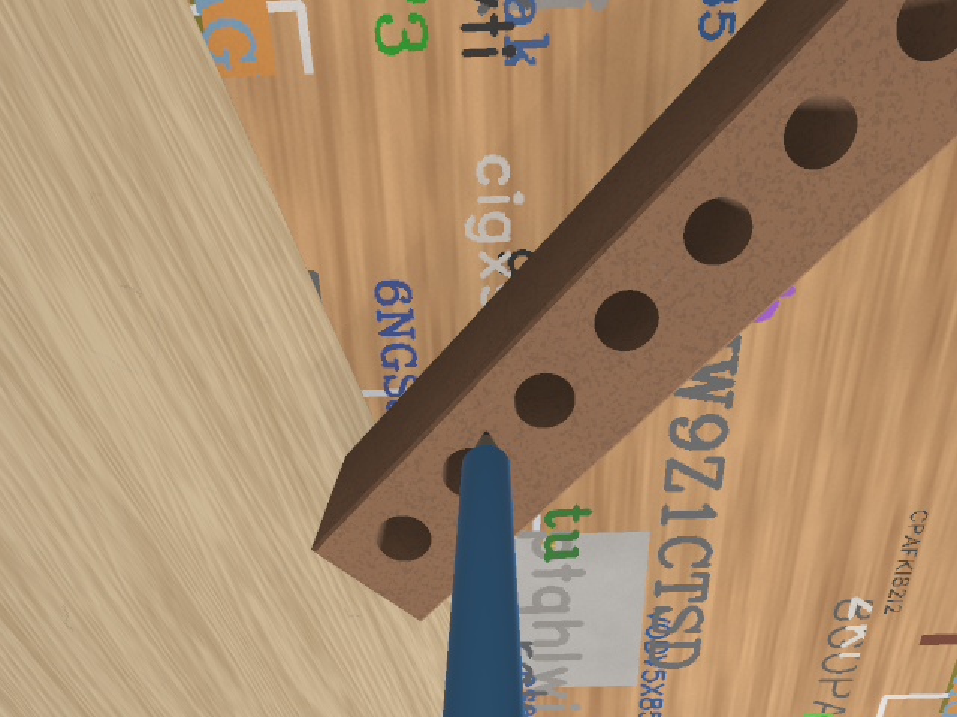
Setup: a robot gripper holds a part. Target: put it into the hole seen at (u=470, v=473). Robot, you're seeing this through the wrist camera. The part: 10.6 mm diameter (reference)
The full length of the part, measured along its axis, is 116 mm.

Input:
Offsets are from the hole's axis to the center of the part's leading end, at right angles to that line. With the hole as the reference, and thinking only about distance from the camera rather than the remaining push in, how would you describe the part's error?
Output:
Closer to the camera than the target
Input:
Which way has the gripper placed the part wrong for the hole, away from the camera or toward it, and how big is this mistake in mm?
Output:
Toward the camera, 13.4 mm.
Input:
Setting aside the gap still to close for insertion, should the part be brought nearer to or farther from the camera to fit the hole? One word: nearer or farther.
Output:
farther
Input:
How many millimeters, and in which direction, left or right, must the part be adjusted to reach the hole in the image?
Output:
3.9 mm, left
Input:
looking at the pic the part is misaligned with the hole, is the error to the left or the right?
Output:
to the right
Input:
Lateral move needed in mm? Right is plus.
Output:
-3.9 mm
